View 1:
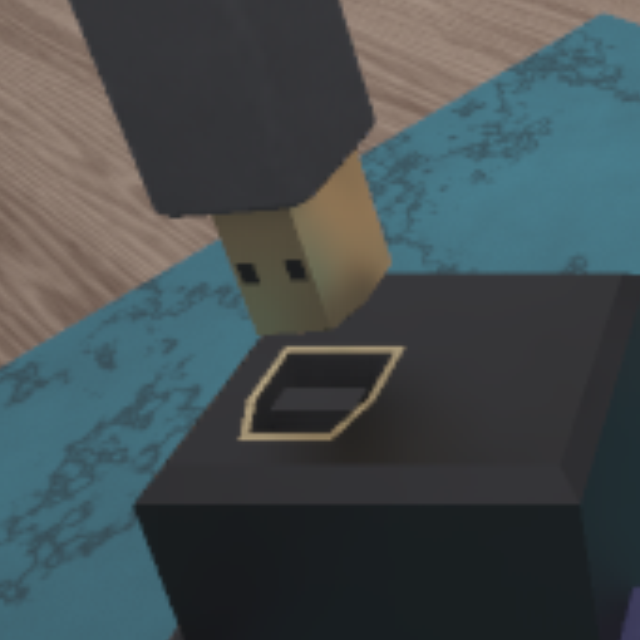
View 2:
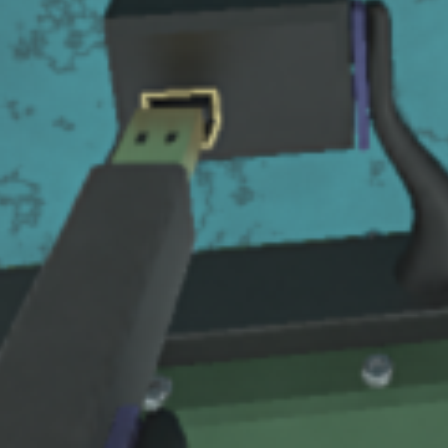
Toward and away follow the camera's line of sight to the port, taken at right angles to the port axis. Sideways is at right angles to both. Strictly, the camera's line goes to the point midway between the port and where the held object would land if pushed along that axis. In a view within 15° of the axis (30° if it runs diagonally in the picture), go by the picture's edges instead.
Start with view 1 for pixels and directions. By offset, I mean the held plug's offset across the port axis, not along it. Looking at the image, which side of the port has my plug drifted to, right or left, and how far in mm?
Right, 1.7 mm
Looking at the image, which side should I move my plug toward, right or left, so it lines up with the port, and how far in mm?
Left, 1.7 mm
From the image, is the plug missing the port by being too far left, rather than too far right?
No
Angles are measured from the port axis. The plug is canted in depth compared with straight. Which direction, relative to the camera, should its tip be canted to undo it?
Away from the camera
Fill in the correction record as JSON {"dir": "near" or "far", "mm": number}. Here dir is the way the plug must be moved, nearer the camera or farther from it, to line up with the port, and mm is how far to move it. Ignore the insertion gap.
{"dir": "near", "mm": 2.4}
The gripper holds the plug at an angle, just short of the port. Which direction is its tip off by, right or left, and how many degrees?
Right, 4 degrees
